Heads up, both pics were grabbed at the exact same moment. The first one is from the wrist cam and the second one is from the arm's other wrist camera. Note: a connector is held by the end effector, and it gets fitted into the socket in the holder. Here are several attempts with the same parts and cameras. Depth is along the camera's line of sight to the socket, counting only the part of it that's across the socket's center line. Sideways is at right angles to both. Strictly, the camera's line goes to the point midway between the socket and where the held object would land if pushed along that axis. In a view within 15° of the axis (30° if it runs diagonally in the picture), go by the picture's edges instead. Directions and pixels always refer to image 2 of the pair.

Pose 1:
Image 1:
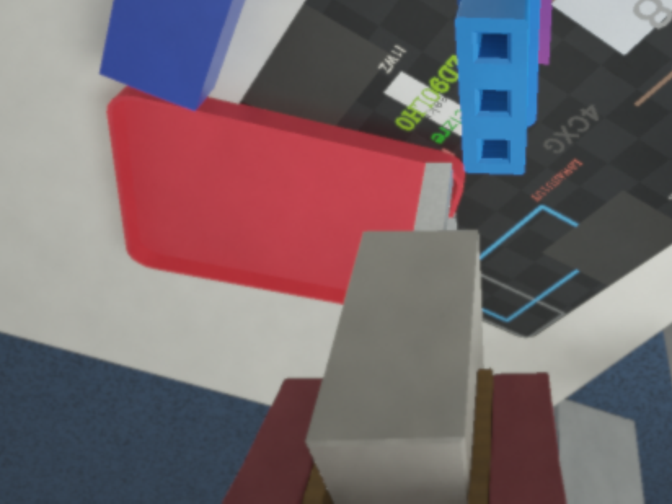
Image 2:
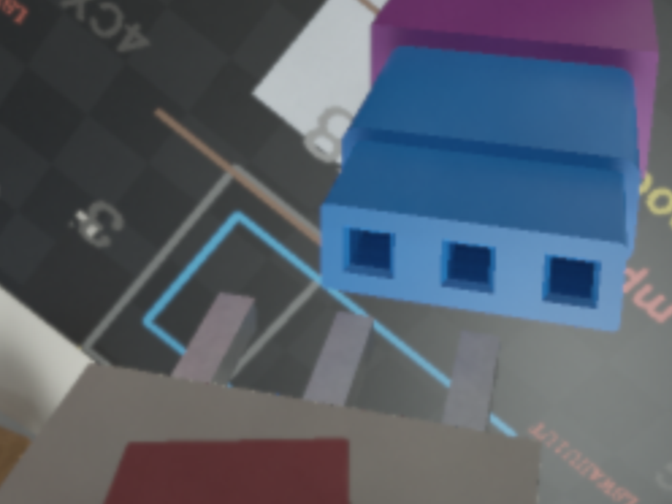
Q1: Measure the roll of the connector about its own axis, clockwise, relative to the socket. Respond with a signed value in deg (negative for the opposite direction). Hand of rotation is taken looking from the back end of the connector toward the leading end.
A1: 0

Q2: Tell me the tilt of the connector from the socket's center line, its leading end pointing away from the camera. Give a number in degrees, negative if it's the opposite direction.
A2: -3

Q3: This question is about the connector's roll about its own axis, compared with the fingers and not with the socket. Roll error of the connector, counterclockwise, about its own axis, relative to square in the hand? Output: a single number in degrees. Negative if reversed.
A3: 0

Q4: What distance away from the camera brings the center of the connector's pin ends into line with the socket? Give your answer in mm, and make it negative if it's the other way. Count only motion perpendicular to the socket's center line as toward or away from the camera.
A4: 4.0

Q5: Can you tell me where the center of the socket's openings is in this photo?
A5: (467, 266)

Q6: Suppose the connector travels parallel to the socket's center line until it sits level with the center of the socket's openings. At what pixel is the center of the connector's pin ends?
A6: (400, 213)

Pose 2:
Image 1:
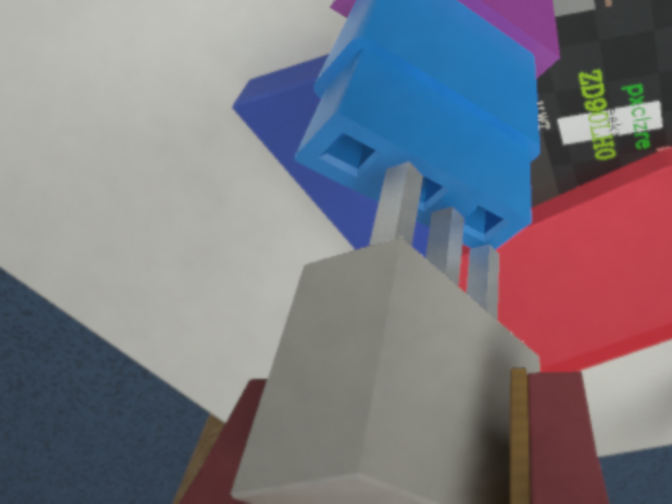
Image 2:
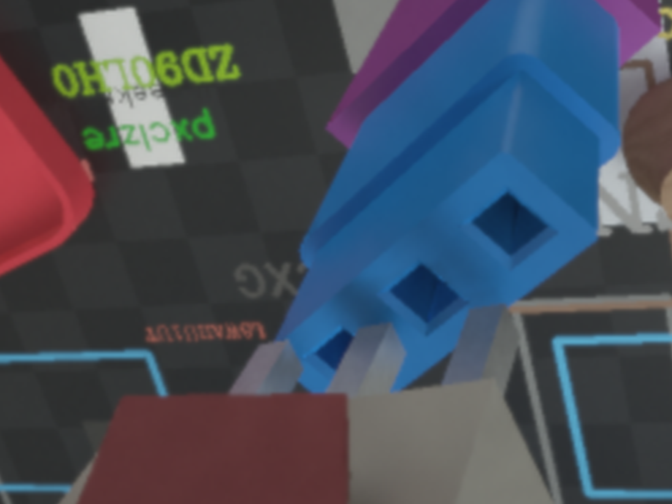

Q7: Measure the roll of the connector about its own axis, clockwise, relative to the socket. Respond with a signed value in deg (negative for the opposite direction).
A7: 24

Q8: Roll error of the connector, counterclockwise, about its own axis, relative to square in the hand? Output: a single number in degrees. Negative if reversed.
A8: 26

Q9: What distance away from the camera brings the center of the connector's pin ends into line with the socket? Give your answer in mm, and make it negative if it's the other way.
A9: -4.9

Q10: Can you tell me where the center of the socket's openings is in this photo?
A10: (422, 298)

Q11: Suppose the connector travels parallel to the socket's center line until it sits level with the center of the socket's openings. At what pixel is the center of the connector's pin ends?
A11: (386, 328)

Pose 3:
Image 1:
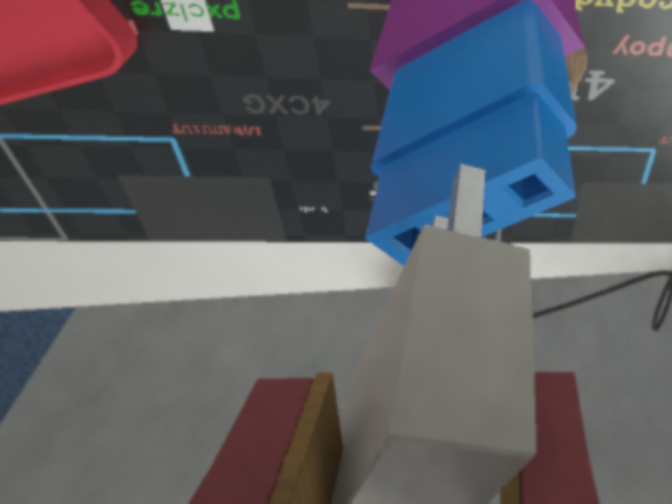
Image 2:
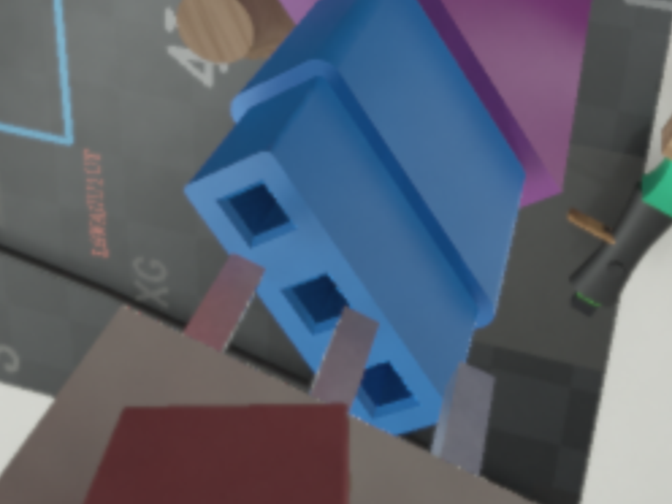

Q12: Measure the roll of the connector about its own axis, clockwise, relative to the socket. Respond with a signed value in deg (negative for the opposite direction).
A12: -36

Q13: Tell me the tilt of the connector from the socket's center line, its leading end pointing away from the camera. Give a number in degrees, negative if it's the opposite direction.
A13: 2

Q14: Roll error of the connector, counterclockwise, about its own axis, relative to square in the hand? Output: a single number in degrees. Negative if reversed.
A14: -21

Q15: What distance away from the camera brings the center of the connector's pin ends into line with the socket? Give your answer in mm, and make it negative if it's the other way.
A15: 5.1

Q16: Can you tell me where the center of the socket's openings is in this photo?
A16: (319, 304)

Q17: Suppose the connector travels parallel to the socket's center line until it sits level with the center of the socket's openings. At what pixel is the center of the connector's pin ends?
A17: (372, 288)

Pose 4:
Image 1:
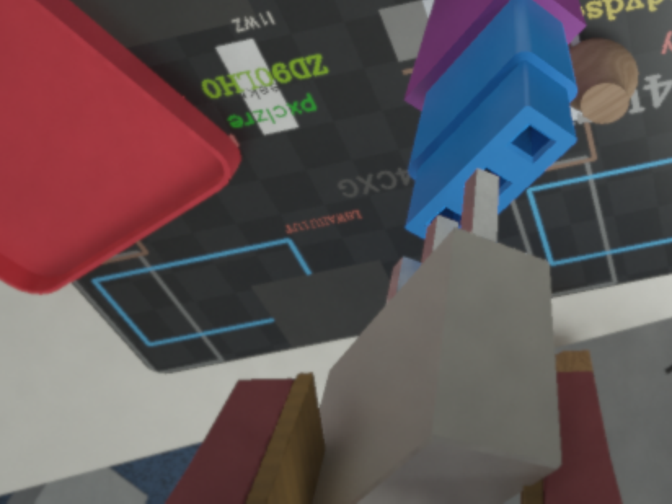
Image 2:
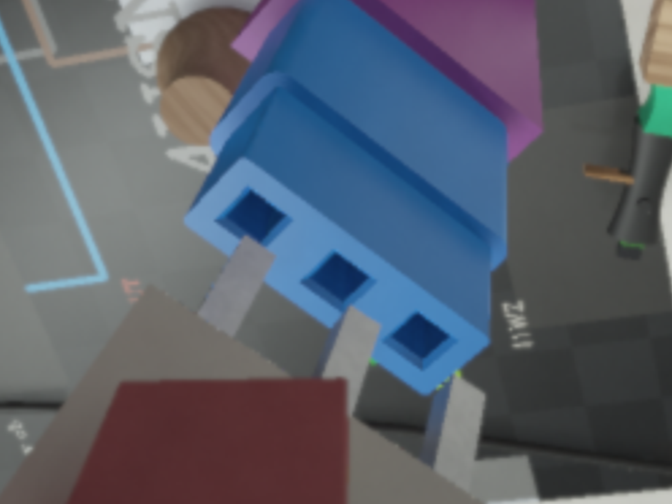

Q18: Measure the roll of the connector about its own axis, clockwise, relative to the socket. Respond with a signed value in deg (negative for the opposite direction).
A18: -8

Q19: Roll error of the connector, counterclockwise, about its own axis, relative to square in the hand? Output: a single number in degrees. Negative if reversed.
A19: -32

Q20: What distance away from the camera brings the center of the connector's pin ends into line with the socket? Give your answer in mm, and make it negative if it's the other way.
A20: 7.3

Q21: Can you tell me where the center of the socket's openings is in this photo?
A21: (338, 281)

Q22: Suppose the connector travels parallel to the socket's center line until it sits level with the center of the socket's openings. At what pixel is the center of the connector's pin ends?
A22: (375, 236)

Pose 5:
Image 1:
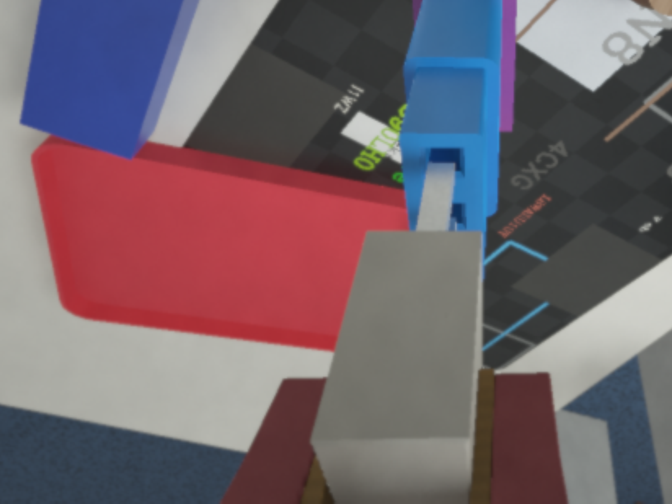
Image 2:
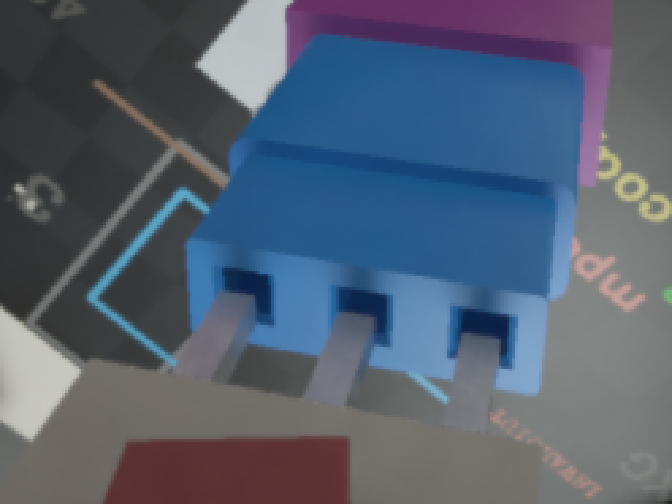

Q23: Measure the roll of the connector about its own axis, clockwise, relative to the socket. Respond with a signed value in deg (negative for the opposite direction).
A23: 0

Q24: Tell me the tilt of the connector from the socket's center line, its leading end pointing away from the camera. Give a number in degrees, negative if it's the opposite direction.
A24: 0

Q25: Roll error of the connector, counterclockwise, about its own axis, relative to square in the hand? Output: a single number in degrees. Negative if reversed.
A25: -1

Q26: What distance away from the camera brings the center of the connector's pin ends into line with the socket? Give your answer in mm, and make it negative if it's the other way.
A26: 0.0

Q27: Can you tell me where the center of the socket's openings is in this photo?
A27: (360, 316)

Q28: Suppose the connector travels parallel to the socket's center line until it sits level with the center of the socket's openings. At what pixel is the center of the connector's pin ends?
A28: (360, 316)

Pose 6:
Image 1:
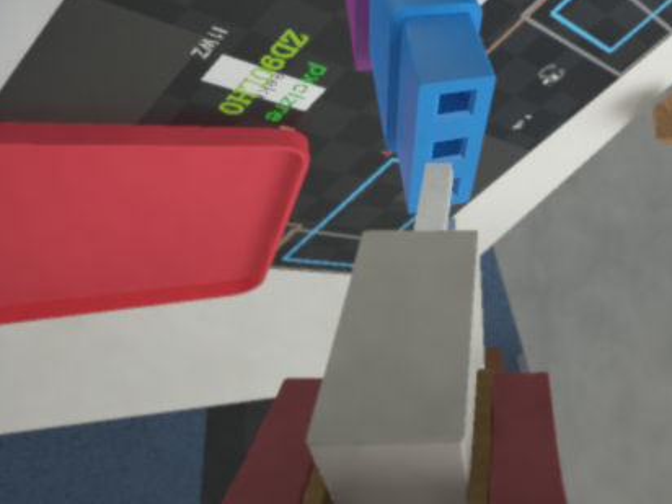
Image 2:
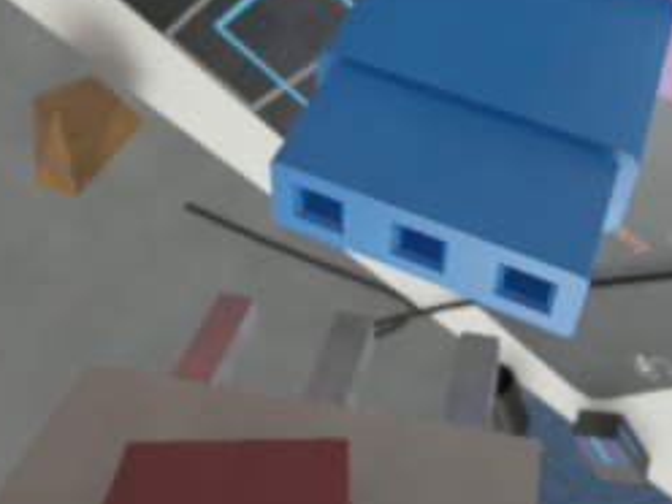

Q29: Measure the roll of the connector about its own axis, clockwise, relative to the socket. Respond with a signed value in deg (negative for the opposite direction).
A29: -8

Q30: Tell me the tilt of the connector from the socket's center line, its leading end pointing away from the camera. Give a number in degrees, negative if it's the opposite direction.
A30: 20

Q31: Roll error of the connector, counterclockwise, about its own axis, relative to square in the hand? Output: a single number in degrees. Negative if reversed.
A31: 0

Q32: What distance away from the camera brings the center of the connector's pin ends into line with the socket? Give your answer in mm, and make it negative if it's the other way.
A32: 2.6

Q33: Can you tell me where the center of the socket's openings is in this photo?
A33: (418, 248)

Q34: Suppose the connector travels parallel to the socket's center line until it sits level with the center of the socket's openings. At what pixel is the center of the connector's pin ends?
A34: (404, 226)
